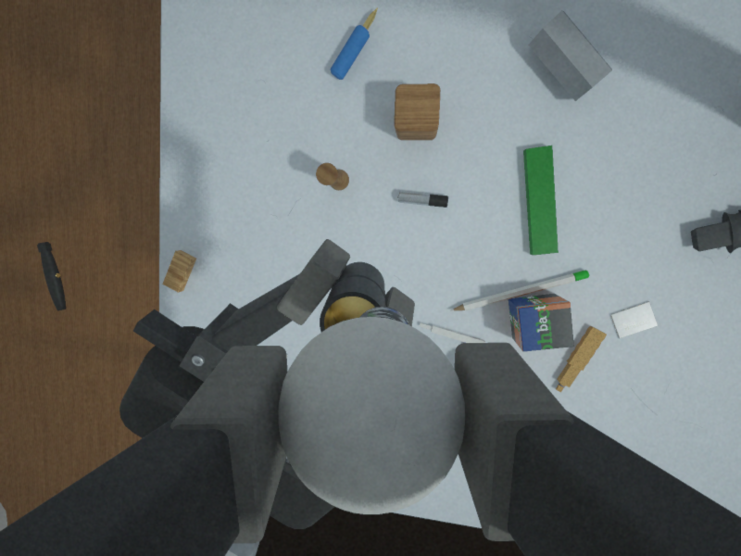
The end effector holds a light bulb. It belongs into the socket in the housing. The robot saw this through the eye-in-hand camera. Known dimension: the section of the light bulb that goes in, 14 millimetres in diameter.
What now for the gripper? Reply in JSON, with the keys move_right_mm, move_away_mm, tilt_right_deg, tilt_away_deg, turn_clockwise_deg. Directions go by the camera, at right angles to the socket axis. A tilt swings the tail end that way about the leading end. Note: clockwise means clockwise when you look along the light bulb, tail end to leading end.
{"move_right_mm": -7.5, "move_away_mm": 0.7, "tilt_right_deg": 3, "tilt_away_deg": 0, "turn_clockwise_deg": 0}

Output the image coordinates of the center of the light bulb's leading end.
(382, 332)

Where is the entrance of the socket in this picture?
(352, 323)

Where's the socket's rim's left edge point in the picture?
(324, 321)

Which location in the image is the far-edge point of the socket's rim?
(350, 350)

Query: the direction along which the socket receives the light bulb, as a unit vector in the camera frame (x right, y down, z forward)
[0.03, -0.26, 0.97]

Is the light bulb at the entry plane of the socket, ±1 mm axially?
no

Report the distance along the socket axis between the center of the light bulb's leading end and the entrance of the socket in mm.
6 mm

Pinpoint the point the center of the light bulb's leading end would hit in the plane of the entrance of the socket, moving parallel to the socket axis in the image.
(382, 323)
